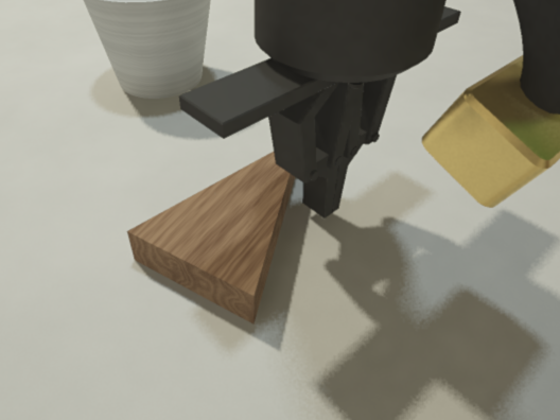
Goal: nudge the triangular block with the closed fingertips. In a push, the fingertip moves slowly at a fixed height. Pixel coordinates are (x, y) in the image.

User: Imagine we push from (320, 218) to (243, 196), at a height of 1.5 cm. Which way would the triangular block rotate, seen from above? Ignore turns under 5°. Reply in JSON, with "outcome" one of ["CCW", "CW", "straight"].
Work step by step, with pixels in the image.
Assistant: In the image, it goes mostly left.
The center of mass is at (232, 225). Projected to the push's height, it's at (232, 217).
The push's line passes above the center of mass.
Pushing left, above the center of mass, turns it counterclockwise.
Answer: {"outcome": "CCW"}
